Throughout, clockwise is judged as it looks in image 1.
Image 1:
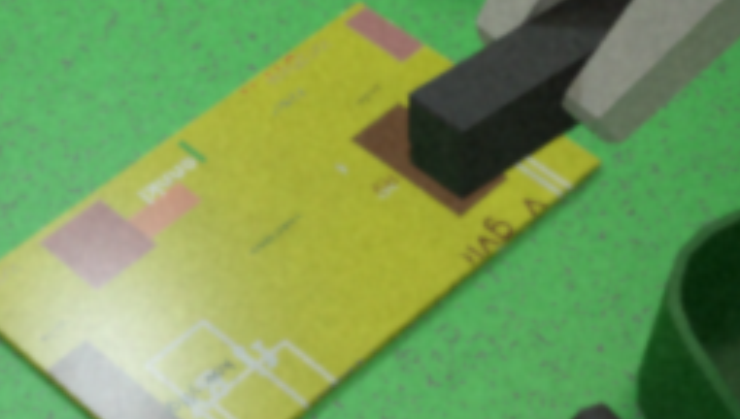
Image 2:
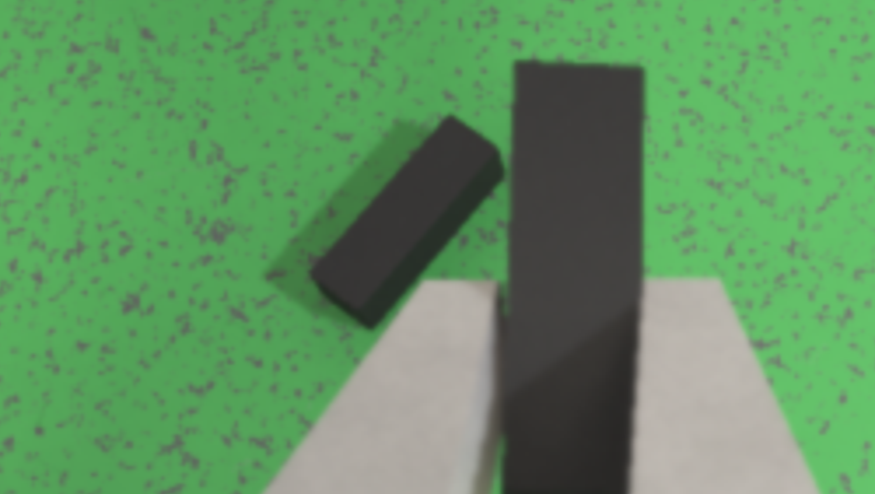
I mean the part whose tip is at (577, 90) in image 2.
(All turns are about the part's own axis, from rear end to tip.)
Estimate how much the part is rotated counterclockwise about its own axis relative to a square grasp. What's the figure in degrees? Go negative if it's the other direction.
7
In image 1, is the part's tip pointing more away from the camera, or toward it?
toward
